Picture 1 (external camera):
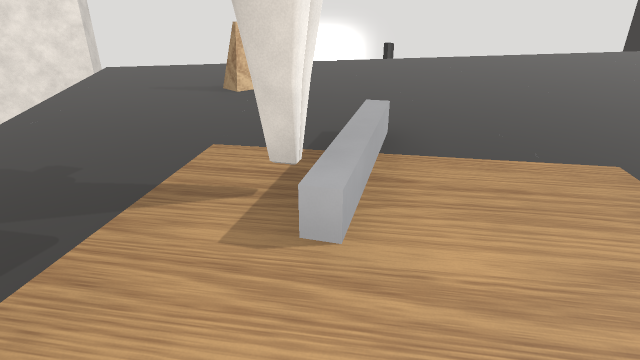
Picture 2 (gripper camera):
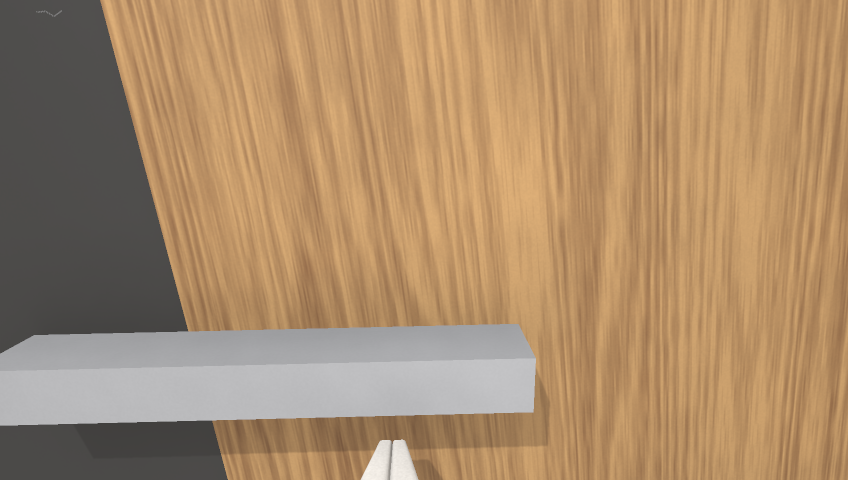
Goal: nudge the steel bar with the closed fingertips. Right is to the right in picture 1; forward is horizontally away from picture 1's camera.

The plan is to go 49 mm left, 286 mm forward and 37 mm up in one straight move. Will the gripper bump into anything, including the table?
No
